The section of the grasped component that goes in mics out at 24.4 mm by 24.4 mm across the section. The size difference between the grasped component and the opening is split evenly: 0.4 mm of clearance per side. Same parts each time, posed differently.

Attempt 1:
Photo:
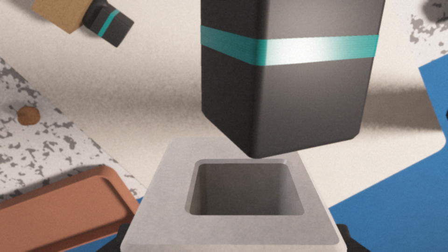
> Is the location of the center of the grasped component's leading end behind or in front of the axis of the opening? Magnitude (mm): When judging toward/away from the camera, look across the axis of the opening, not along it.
In front, 6 mm
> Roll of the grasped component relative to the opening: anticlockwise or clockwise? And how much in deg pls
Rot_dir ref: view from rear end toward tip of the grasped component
Anticlockwise, 25°
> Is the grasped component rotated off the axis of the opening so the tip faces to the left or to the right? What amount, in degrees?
Left, 2°
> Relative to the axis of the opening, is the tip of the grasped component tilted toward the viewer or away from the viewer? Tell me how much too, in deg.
Away, 3°
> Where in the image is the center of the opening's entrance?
(244, 182)

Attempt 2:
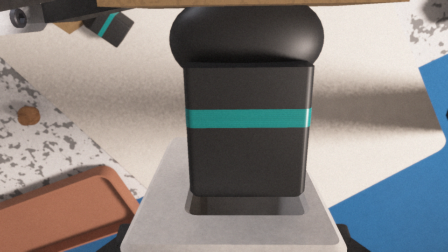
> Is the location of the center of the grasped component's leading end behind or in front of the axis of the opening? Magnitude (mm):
0 mm
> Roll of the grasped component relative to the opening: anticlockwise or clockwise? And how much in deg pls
0°
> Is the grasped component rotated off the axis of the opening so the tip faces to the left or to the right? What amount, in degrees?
0°
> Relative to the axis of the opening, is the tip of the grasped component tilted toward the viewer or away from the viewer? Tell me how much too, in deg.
0°
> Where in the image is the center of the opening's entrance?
(244, 182)

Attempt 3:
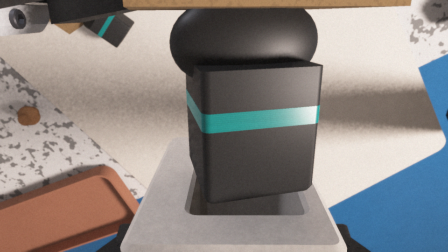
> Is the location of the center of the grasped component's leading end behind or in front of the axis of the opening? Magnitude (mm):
0 mm
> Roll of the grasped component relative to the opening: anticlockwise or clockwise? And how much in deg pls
Anticlockwise, 15°
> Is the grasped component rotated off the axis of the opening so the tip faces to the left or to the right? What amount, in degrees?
0°
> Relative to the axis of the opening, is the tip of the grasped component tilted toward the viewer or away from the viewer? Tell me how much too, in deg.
0°
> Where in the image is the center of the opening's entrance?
(244, 182)

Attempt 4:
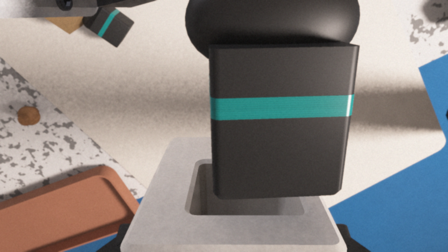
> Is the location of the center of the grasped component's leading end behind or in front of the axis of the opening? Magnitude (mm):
In front, 6 mm
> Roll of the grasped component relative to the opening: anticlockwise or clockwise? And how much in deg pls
Anticlockwise, 4°
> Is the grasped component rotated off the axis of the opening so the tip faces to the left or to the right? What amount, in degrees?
0°
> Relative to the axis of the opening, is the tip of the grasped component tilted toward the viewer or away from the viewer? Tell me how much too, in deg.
0°
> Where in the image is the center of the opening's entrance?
(244, 182)

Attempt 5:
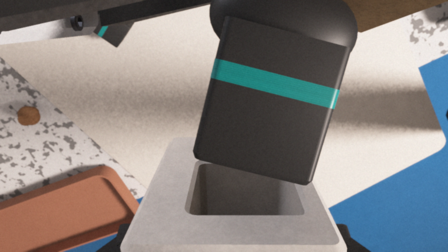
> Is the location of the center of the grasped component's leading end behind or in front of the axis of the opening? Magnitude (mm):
In front, 3 mm
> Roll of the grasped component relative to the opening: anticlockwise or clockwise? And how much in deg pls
0°
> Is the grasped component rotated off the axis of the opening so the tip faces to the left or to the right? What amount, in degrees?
Left, 14°
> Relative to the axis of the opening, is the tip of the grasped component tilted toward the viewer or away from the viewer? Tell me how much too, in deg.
Toward, 13°
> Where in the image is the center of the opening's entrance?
(244, 182)

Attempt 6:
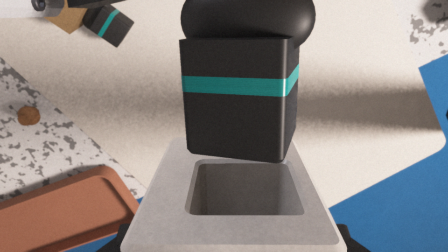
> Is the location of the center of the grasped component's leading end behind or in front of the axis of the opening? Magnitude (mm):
Behind, 10 mm
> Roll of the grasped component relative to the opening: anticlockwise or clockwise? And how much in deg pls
Clockwise, 17°
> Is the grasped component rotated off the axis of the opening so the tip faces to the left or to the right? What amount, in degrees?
Right, 1°
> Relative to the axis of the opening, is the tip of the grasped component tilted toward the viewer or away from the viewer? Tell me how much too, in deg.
0°
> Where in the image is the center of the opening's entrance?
(244, 182)

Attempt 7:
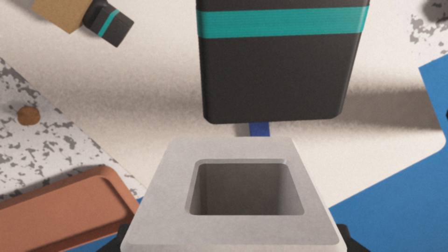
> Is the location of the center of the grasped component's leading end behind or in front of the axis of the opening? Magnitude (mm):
In front, 6 mm
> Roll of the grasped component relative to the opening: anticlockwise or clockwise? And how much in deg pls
Anticlockwise, 4°
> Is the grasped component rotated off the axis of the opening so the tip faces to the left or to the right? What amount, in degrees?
Left, 2°
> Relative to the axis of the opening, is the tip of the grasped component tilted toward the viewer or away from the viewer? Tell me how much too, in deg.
Away, 18°
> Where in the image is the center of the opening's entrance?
(244, 182)

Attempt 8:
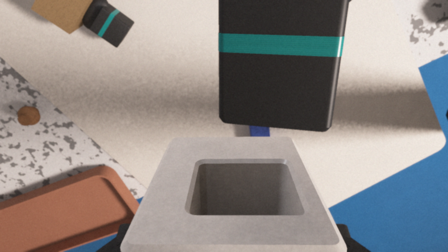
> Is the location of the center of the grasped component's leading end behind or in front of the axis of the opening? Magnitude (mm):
Behind, 7 mm
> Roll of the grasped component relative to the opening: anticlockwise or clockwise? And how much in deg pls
Clockwise, 12°
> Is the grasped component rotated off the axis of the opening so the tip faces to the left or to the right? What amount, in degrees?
Left, 1°
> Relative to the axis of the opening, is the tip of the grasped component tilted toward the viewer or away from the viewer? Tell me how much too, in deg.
Away, 3°
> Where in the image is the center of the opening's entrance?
(244, 182)
